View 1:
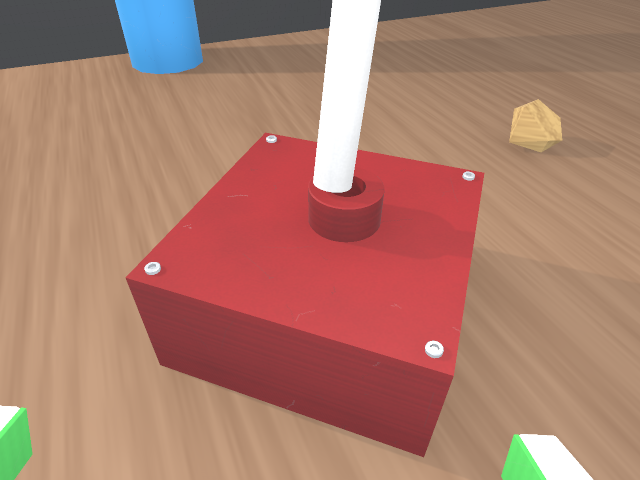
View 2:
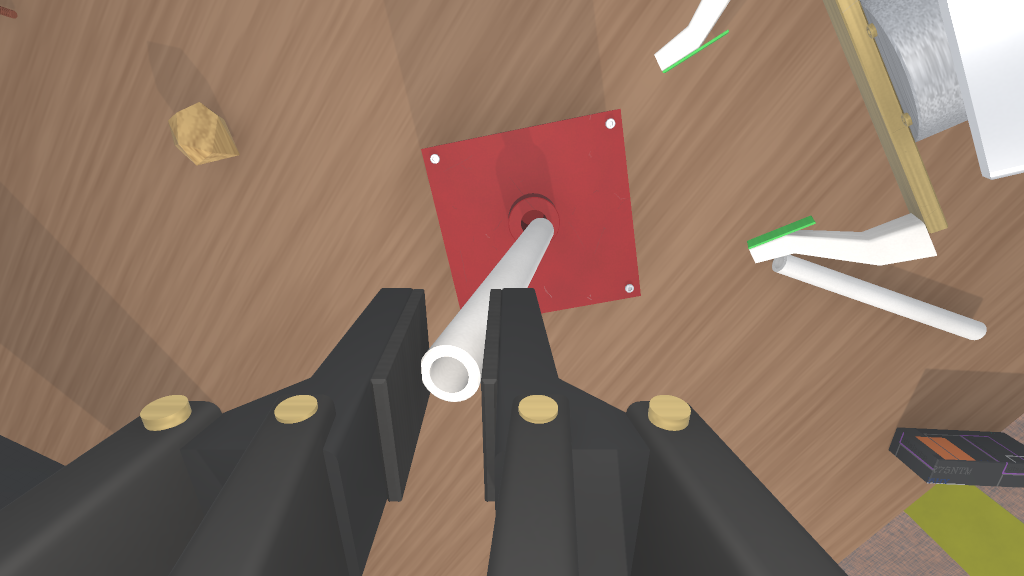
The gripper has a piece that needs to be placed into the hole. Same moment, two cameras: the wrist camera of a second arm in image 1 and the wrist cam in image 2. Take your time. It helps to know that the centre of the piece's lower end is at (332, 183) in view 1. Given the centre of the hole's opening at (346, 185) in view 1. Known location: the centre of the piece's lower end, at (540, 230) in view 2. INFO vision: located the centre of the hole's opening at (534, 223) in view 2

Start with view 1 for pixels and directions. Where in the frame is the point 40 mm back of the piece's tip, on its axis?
(350, 46)
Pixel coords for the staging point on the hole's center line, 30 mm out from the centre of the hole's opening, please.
(351, 93)
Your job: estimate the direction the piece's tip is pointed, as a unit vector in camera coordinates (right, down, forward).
[-0.11, 0.84, 0.53]
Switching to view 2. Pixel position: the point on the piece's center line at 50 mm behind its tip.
(523, 258)
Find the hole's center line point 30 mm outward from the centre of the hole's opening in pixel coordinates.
(537, 237)
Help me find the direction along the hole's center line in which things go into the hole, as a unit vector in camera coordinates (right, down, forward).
[0.00, -0.32, 0.95]
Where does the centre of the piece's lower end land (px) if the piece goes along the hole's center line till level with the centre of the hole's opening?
(540, 230)
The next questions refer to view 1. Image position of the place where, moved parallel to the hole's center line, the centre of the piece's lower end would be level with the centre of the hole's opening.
(332, 187)
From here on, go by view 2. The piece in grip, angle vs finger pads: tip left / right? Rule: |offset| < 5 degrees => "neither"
Right
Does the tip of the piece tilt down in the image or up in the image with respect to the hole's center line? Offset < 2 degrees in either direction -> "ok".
ok
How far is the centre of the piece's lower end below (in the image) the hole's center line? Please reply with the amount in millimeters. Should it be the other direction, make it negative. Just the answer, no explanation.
3.3
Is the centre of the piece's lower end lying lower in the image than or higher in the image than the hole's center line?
Lower
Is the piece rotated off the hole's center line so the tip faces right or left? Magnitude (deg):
Right, 11 degrees
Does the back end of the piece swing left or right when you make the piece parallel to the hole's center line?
Right
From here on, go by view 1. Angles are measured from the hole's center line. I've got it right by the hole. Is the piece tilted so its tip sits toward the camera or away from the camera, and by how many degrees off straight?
Tip toward the camera, 9°
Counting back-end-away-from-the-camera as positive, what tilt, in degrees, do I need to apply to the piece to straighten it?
-9 degrees
